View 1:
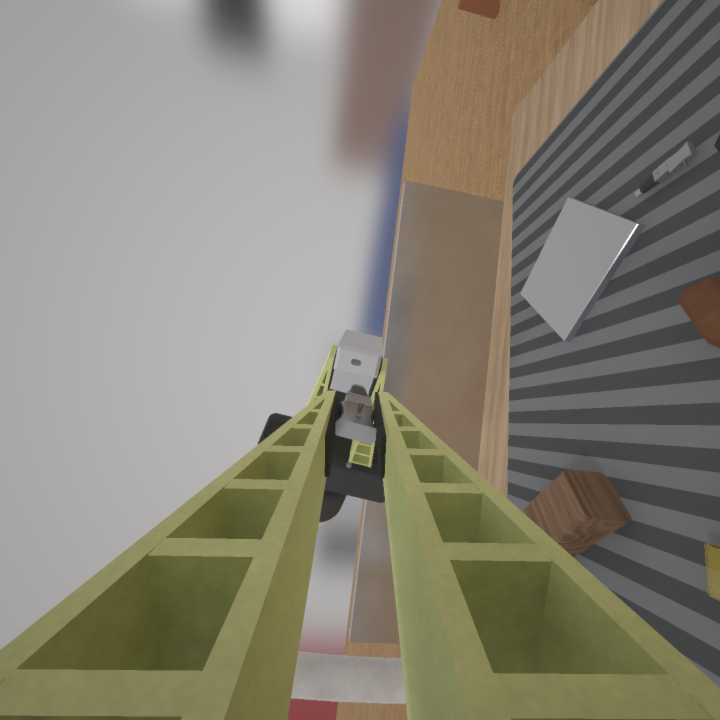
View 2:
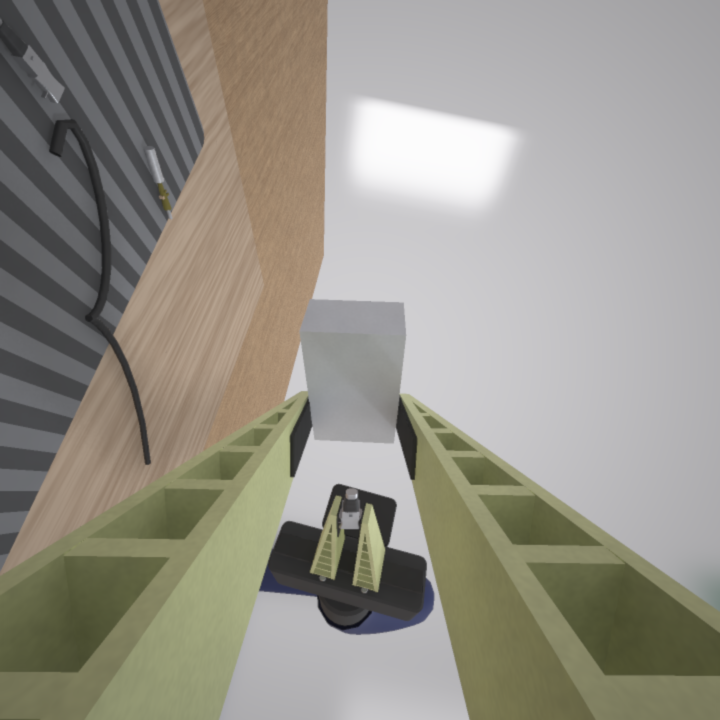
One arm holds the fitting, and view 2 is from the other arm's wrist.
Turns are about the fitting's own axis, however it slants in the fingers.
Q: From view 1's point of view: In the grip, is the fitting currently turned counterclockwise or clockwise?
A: clockwise
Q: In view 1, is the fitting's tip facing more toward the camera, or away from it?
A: away
